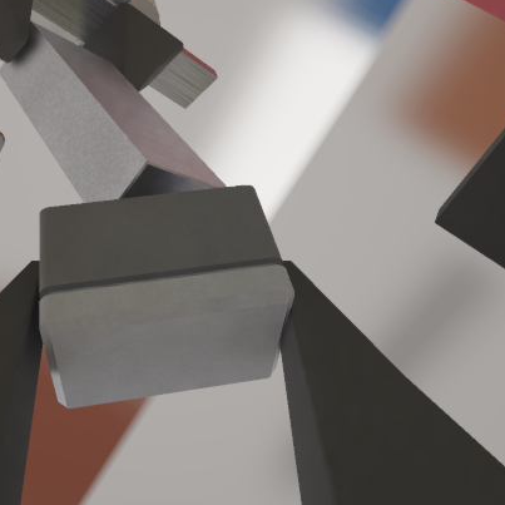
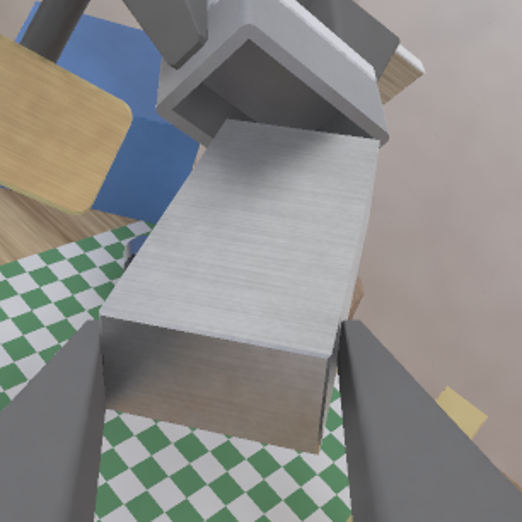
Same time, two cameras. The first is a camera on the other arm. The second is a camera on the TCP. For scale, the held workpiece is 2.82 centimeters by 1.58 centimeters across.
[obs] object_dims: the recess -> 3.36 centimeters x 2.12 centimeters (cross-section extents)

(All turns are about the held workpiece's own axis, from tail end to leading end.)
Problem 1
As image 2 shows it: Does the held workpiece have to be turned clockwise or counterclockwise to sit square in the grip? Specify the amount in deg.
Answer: counterclockwise, 1.9 degrees
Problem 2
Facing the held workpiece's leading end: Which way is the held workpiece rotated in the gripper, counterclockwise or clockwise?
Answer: counterclockwise
